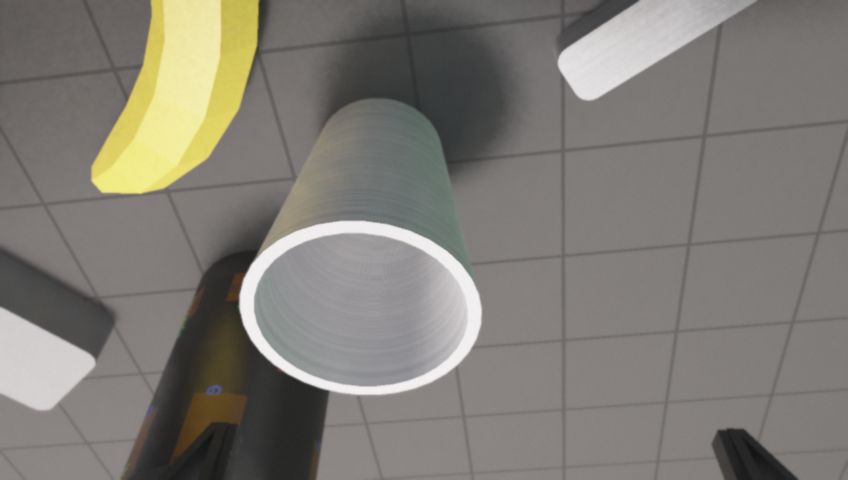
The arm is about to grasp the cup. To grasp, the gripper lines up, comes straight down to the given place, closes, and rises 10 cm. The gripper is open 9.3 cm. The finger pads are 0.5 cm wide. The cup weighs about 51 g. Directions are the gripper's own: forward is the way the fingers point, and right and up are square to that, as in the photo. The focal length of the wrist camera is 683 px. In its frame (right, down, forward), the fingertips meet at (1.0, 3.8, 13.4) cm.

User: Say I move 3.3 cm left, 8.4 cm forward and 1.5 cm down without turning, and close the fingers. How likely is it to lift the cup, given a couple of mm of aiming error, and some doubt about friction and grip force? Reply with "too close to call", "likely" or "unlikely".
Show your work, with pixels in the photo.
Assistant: Open fingertips: (201, 228) and (504, 232)
Their height above the table: 5.6 cm
Way in: clear.
The fingers overlap it by 3.1 cm from their tips.
Width at the pads: 6.3 cm
Once gripped, the pads press on it head-on.
Weight: about 51 g
Center of mass: (372, 220), 0.7 cm horizontally from the middle of where it's gripped
The pads can hold that.
Answer: likely

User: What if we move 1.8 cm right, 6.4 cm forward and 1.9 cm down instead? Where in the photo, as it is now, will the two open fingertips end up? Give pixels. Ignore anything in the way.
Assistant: (363, 283) and (686, 287)

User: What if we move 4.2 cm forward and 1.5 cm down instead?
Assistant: (285, 331) and (645, 335)
